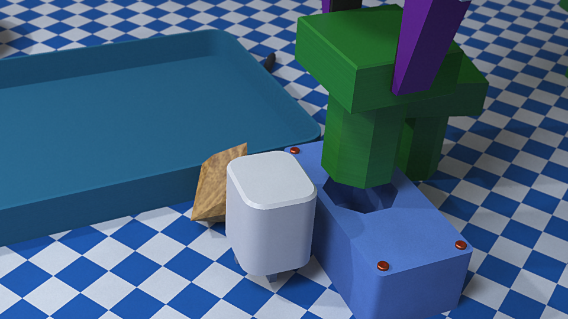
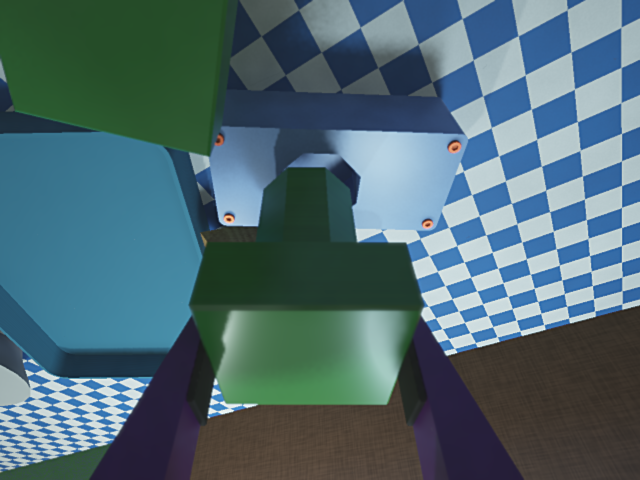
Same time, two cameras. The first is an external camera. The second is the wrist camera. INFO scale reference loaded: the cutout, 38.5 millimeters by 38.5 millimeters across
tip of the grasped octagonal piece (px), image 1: (358, 166)
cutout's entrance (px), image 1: (360, 189)
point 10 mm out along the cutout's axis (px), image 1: (362, 174)
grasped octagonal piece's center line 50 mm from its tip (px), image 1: (370, 84)
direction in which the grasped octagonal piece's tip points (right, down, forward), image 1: [-0.06, 0.82, 0.57]
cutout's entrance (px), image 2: (318, 189)
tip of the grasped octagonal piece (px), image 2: (306, 203)
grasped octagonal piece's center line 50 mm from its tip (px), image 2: (306, 290)
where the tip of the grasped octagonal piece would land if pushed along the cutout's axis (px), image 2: (306, 188)
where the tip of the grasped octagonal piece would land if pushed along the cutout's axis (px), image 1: (356, 183)
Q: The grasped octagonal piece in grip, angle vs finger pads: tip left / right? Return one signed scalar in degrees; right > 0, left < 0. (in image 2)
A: 0
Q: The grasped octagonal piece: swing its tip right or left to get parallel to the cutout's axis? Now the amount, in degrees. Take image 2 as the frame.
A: 0 deg
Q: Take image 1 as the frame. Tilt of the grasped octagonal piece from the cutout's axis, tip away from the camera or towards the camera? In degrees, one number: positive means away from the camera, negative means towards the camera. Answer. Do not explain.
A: 0
